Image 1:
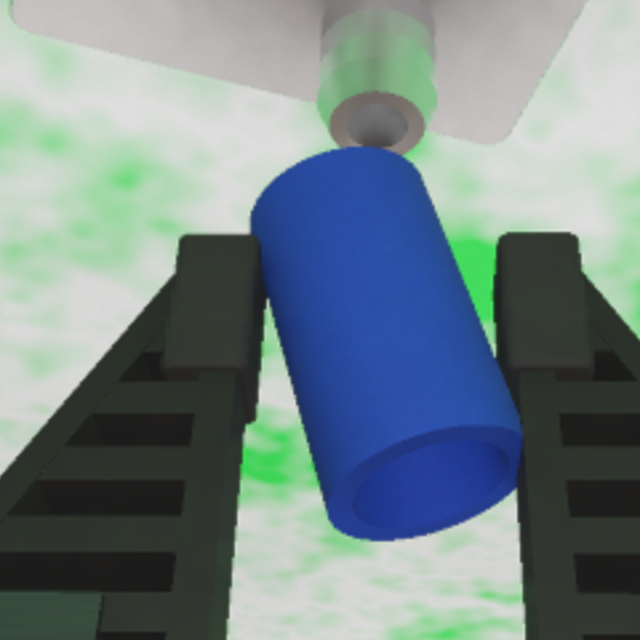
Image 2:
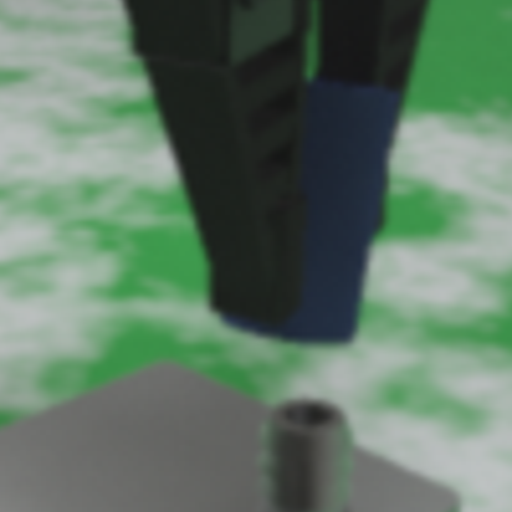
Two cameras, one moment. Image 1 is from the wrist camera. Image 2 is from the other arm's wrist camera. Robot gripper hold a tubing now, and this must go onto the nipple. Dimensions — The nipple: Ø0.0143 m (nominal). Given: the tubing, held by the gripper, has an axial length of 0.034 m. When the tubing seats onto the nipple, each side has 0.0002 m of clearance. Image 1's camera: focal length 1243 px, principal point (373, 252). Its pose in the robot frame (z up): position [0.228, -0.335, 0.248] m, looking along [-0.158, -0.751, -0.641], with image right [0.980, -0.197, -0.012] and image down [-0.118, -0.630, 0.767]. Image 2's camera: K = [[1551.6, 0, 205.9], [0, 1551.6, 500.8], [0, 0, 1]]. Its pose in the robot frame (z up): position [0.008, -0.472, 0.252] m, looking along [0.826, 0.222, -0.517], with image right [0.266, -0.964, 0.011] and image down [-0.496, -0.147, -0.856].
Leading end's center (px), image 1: (337, 210)
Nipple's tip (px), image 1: (376, 126)
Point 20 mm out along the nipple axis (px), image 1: (375, 260)
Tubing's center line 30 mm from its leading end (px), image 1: (418, 447)
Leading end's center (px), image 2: (287, 330)
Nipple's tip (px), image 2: (308, 415)
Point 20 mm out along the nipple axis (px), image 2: (314, 289)
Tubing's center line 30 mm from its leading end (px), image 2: (323, 113)
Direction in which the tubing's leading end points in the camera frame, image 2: [-0.15, 0.95, 0.29]
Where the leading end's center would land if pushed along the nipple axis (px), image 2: (283, 423)
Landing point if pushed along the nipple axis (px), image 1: (341, 112)
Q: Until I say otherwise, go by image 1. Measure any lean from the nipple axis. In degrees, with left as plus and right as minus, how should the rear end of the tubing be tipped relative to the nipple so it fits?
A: +16°
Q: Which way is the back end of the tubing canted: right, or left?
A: It's canted right.
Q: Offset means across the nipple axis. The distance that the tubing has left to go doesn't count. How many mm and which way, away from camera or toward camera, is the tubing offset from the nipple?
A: 2.1 mm toward the camera.
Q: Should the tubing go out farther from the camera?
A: Yes
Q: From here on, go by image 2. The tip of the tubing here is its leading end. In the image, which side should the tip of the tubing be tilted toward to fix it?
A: Right
